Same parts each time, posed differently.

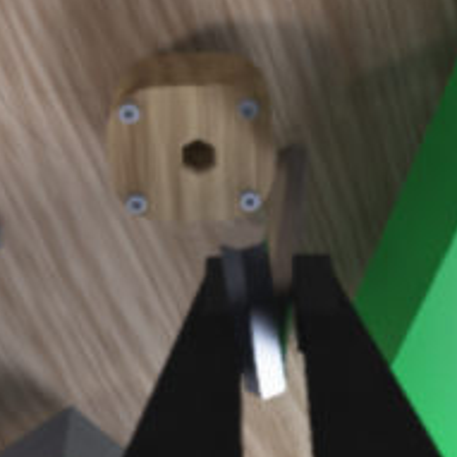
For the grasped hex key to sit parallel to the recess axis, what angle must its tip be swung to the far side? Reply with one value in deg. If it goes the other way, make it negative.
0
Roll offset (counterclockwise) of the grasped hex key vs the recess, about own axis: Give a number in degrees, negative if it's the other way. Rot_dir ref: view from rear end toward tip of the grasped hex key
6
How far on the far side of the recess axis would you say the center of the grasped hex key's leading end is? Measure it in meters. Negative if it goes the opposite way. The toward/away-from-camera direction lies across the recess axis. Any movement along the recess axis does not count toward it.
0.001
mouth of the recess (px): (197, 156)
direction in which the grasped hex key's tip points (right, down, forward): [0.10, -0.59, 0.80]

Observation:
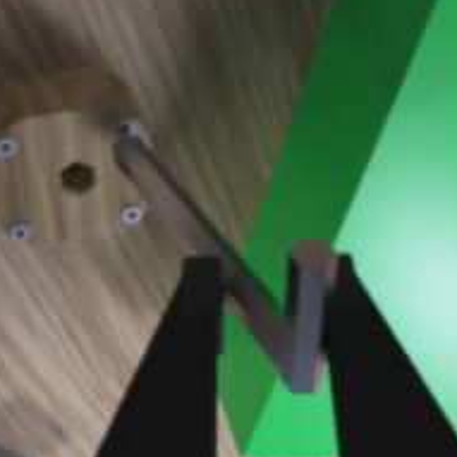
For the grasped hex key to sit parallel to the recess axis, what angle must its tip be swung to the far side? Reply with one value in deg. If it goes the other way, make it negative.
5
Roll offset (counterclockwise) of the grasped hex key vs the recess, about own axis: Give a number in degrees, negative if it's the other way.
0
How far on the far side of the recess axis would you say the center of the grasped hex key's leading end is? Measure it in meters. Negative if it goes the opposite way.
-0.007
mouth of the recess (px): (77, 178)
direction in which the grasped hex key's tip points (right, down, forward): [-0.50, -0.61, 0.61]

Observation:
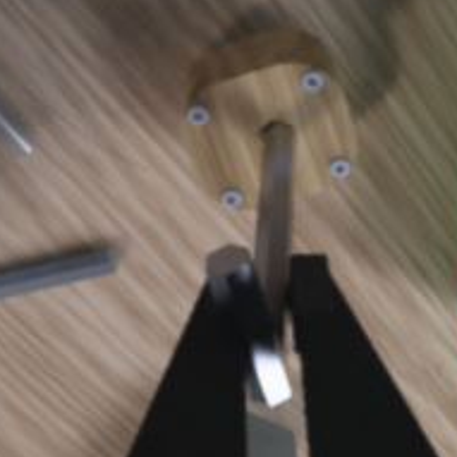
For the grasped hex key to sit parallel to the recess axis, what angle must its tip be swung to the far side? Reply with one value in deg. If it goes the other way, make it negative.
3
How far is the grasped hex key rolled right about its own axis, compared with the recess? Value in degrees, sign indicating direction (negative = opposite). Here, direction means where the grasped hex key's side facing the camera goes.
4
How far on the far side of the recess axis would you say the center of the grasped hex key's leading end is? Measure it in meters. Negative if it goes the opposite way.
-0.001
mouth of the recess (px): (276, 138)
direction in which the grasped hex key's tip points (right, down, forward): [0.05, -0.67, 0.74]

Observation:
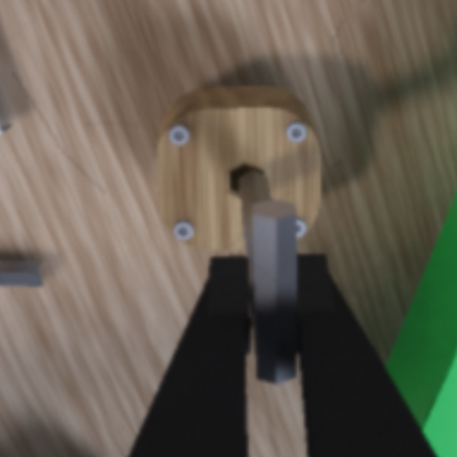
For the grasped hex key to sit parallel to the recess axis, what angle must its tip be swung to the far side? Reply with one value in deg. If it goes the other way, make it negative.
2
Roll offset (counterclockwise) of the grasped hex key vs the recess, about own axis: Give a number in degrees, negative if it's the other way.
0
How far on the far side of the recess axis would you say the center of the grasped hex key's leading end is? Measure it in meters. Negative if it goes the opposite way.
0.001
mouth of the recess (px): (245, 181)
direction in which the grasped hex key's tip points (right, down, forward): [-0.05, -0.48, 0.88]
